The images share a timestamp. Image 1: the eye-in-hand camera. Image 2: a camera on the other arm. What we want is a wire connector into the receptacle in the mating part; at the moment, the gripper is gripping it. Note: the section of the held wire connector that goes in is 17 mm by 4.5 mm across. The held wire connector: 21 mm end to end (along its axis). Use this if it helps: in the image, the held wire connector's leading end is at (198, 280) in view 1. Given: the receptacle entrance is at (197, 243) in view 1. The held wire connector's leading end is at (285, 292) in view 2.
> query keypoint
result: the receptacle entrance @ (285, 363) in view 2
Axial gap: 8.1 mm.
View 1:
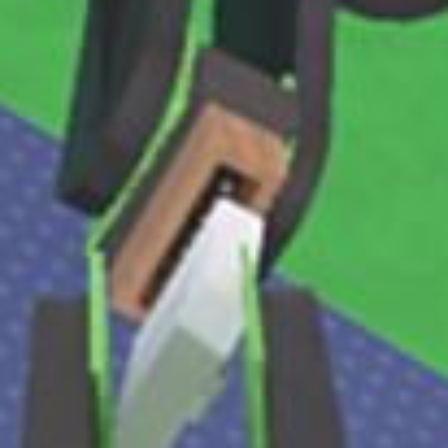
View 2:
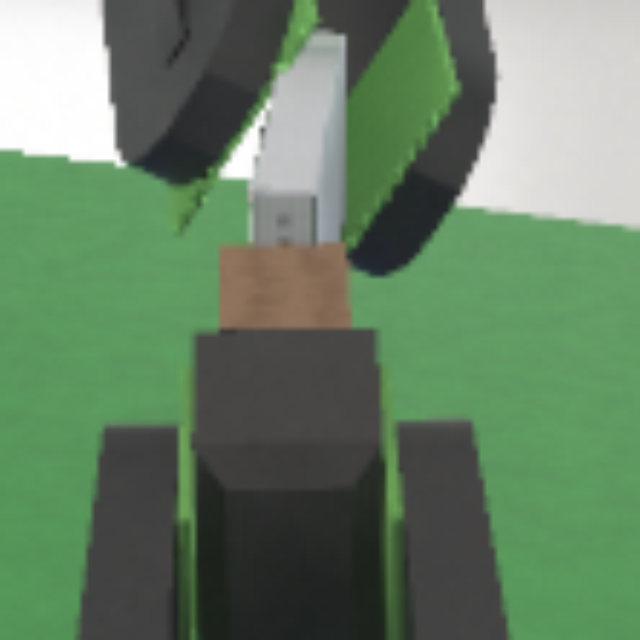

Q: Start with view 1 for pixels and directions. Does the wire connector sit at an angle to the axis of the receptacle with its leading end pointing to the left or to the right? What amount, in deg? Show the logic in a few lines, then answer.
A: Leading end at (198, 280)
20 mm back along its center line: (175, 378)
If it were straight, that would be at (204, 385)
The difference has a component of 28.4 px to the left
At about 11.86 px/mm, that's 28.4 / 11.86 = 2.4 mm
Its tail end leans asin(2.4 / 20) = 7° that way, so its leading end points to the right
=> 7 degrees right
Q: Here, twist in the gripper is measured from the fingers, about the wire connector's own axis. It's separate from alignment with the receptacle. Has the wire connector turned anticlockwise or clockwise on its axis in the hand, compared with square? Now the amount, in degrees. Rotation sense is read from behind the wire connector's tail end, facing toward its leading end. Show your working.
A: Across its leading end, its midline runs from (178, 268) to (219, 292)
Square in the fingers, that would run from (175, 280) to (222, 280)
So it's rolled about 32° clockwise
=> 32 degrees clockwise
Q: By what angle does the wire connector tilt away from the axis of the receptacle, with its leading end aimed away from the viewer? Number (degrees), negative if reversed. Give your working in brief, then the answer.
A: If it were straight, the wire connector would be seen about 26° from end-on
It's seen about 25° from end-on
Its tail end leans 26 - 25 = 1° toward the viewer, so its leading end points away from the viewer
=> 1
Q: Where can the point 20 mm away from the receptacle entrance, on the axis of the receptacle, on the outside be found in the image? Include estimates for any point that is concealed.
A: (203, 339)
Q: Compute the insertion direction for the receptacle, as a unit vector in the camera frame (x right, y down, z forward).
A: [0.03, -0.30, 0.95]
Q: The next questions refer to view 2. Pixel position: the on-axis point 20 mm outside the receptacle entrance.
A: (282, 194)
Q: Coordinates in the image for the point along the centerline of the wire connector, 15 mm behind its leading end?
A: (306, 177)
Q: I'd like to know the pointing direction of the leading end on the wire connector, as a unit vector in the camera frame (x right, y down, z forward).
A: [-0.14, 0.49, -0.86]
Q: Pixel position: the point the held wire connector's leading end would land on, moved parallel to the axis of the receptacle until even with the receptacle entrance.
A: (287, 364)
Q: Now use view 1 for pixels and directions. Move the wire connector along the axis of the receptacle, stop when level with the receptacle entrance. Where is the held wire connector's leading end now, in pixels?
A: (197, 243)
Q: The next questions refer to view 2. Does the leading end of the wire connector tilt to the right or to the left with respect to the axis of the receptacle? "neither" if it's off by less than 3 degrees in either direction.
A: left
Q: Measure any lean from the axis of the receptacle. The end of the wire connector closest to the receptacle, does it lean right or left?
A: It leans left.
